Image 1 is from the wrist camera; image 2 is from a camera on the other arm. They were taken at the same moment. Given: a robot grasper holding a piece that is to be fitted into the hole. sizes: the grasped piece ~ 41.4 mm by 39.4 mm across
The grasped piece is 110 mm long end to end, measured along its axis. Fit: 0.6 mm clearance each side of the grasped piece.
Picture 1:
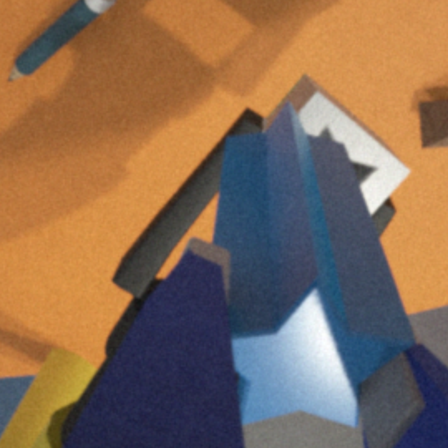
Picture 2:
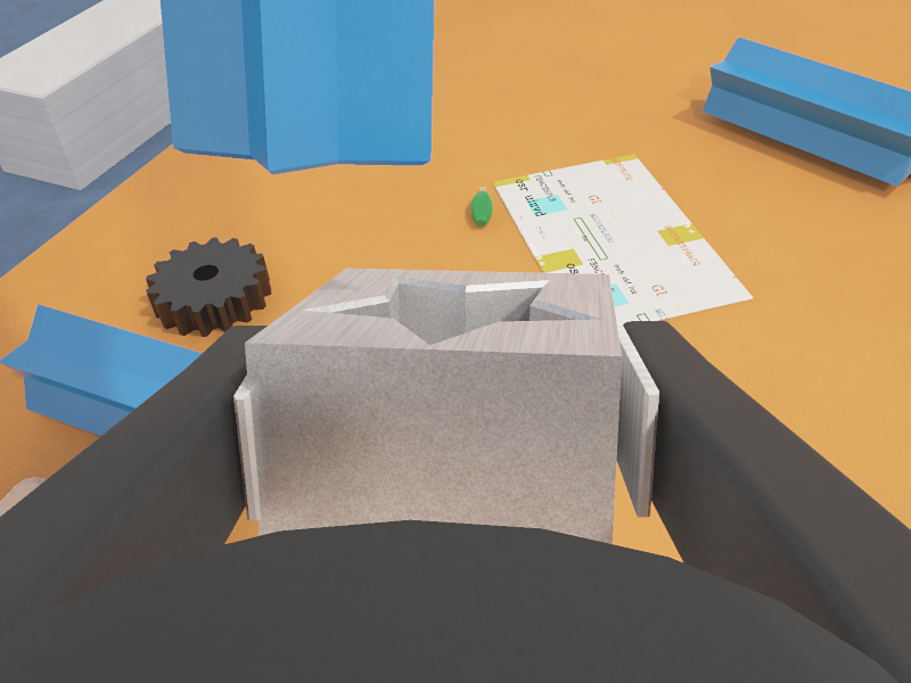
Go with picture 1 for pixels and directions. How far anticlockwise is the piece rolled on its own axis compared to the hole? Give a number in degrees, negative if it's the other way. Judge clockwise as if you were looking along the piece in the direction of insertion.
1
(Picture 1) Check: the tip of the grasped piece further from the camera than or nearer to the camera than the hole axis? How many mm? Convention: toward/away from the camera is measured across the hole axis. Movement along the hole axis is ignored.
21.8 mm nearer
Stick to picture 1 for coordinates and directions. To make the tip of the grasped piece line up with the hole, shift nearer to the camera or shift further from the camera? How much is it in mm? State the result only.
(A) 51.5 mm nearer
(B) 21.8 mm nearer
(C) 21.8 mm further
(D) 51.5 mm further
C
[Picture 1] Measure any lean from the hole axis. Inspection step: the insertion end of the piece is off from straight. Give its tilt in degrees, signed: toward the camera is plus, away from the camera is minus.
5°
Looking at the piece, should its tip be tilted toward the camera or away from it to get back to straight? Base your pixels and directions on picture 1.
away
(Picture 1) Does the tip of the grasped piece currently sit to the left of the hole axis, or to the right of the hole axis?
left
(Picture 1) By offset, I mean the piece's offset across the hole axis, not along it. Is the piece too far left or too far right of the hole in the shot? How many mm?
Left, 10.6 mm
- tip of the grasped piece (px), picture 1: (284, 157)
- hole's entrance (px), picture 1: (321, 182)
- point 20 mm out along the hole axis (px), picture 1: (327, 199)
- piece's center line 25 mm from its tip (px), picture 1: (287, 186)
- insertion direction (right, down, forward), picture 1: [-0.01, -0.24, 0.97]
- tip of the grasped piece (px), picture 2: (312, 153)
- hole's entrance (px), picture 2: (455, 303)
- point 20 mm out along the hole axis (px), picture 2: (455, 179)
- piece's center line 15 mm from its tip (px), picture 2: (309, 57)
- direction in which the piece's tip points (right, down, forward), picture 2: [-0.03, 0.93, 0.36]
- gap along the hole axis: 23.8 mm
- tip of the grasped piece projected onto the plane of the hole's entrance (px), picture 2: (319, 295)
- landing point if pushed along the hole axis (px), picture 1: (280, 140)
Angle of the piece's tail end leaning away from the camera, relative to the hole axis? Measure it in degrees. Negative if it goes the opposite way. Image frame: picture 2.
-5
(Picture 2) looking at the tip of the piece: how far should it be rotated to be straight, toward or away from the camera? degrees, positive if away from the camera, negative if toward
-5°
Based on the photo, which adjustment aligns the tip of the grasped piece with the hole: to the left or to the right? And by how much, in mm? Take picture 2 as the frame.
22.8 mm right
